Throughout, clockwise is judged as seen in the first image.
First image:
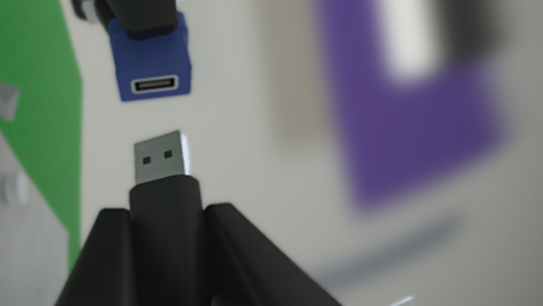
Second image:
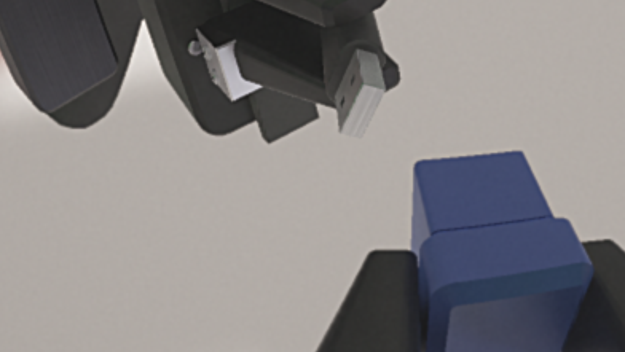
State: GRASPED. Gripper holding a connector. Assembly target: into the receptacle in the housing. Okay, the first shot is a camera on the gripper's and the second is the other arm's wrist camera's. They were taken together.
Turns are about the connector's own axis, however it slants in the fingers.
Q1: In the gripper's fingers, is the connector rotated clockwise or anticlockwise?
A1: Anticlockwise

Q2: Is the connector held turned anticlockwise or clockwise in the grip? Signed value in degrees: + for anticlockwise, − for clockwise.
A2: 30.5
